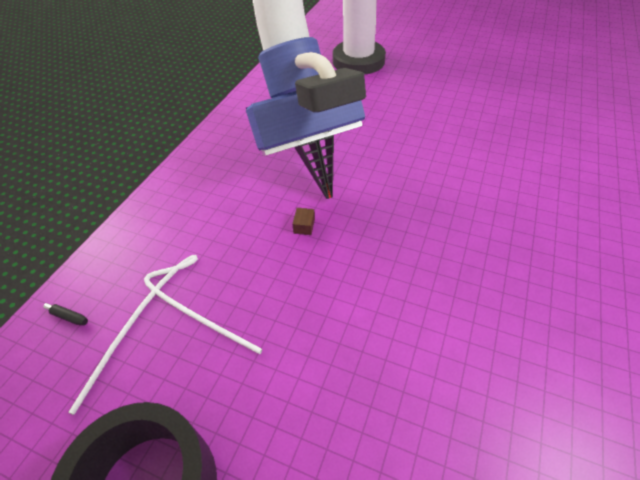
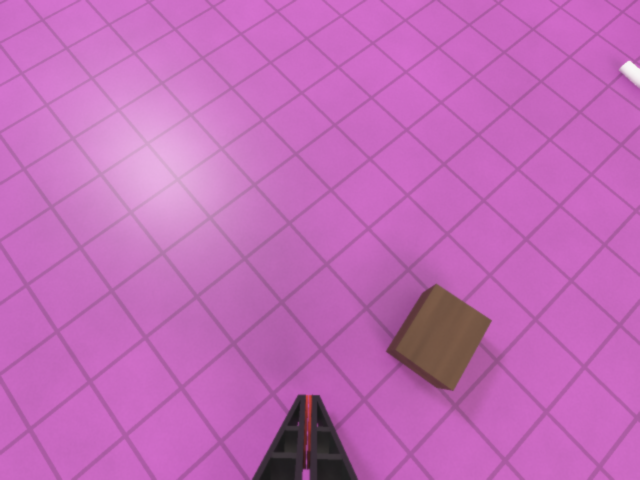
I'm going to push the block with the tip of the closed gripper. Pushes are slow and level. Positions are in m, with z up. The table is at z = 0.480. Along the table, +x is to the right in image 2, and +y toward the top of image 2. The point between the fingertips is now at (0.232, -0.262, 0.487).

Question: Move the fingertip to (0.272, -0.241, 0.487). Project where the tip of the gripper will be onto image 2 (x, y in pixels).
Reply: (426, 336)

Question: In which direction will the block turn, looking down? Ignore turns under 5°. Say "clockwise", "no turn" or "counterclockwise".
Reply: clockwise
